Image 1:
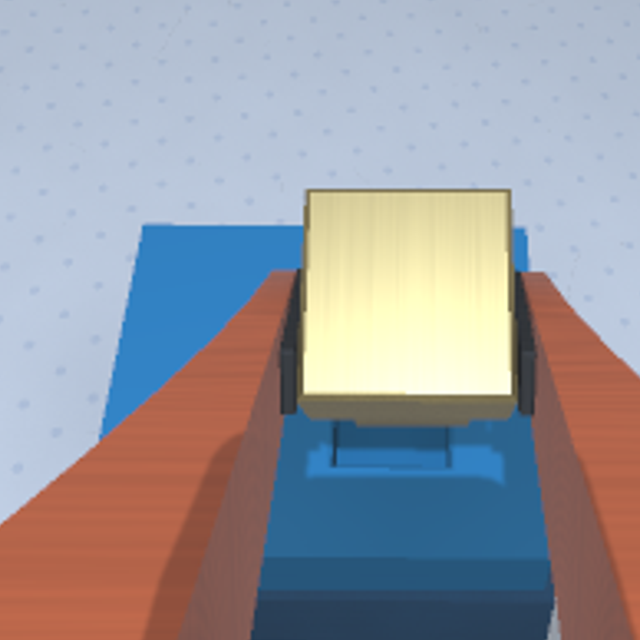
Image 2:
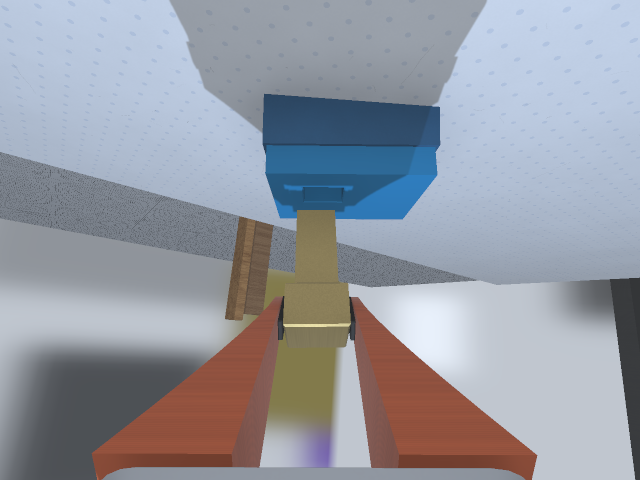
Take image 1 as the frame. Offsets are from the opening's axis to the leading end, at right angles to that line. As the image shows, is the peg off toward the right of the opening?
Yes

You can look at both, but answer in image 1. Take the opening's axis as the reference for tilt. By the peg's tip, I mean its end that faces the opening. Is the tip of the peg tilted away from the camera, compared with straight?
Yes

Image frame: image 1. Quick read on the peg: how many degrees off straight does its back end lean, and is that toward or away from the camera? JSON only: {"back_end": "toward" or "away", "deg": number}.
{"back_end": "toward", "deg": 21}
